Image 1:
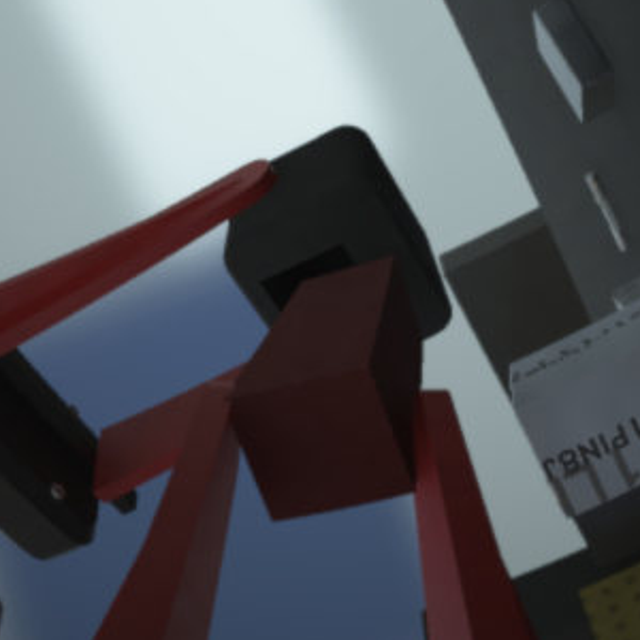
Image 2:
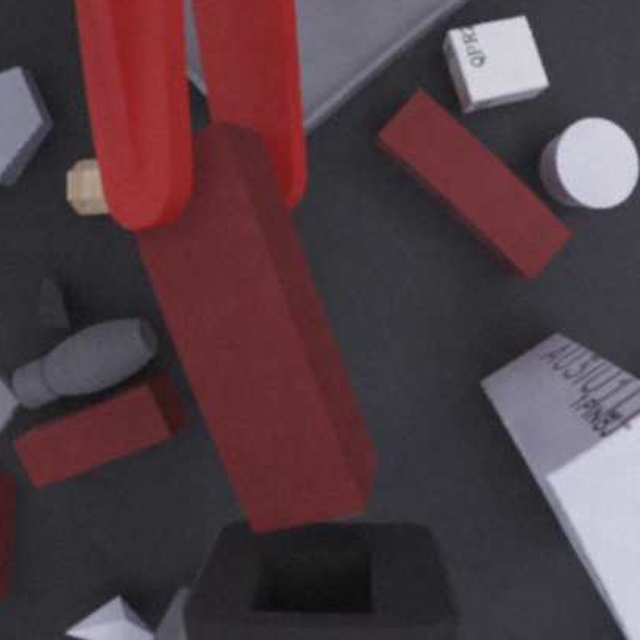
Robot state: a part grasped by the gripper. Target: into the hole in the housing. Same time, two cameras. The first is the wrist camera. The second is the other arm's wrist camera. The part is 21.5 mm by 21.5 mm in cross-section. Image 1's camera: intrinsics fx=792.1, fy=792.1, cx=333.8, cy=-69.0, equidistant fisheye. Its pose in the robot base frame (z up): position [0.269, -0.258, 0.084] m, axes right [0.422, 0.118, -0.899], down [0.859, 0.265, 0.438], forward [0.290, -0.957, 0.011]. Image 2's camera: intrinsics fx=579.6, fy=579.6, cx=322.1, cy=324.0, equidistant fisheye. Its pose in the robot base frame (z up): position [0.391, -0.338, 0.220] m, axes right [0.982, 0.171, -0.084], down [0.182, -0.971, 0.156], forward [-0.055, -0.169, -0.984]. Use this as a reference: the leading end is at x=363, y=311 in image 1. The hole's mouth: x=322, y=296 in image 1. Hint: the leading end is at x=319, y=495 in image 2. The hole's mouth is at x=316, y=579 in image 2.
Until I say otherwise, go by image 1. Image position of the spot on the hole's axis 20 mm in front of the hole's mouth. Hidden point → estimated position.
x=326, y=343

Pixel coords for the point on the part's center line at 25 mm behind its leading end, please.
x=351, y=348

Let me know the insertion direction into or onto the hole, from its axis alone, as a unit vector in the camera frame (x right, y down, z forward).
[-0.05, -0.10, 0.99]

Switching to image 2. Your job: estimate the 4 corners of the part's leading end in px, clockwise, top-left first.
x=283, y=482, x=377, y=459, x=364, y=512, x=254, y=534

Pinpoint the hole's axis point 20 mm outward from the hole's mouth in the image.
x=315, y=486

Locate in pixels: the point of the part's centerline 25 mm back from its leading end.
x=274, y=379

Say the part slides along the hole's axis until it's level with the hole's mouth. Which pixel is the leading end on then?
x=320, y=554

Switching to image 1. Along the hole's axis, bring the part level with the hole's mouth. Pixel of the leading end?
x=358, y=281

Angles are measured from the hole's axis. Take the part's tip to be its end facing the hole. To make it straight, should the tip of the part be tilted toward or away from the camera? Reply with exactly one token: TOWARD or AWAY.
TOWARD

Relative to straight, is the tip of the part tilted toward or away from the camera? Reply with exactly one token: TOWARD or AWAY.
AWAY

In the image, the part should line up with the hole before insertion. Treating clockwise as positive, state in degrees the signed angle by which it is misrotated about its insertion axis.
+9°

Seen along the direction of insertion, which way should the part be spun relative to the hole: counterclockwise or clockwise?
It should be spun counterclockwise.

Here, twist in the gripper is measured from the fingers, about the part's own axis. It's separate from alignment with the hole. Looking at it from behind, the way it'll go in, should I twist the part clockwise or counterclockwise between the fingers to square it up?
clockwise

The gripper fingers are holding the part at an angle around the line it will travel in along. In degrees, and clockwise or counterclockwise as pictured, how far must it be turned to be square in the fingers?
20 degrees, clockwise

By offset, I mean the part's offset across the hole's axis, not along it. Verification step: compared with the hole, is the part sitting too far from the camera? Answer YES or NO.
NO

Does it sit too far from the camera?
No.

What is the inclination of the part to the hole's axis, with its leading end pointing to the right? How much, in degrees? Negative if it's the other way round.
8

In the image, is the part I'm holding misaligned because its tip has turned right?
Yes
